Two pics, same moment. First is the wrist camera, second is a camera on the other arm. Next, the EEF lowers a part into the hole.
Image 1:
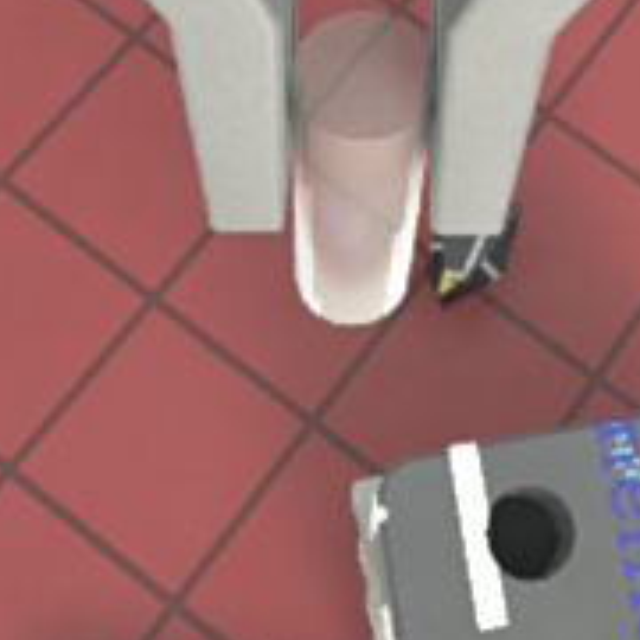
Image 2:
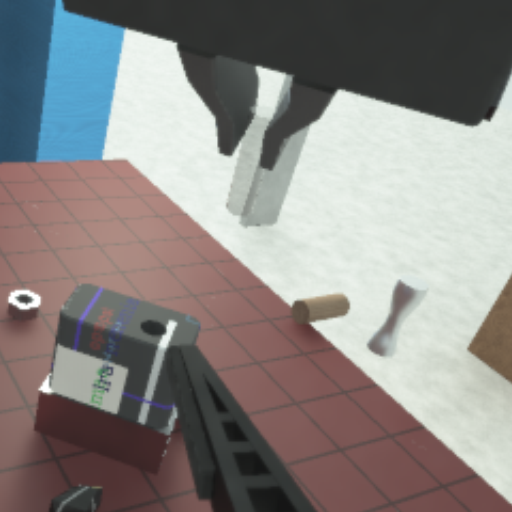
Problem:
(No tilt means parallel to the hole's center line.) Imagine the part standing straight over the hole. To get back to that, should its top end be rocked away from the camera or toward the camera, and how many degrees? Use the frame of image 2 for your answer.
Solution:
Away from the camera, 7 degrees.
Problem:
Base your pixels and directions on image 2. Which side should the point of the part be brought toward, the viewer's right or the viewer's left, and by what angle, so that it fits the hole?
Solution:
The viewer's left, 2°
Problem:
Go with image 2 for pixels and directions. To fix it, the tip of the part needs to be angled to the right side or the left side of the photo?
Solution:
It needs to be angled to the left side.
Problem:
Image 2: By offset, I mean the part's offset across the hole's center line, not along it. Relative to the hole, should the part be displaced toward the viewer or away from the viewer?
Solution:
Away from the viewer
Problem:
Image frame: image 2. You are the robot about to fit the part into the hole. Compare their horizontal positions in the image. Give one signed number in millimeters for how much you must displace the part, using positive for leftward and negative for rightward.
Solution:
+20 mm
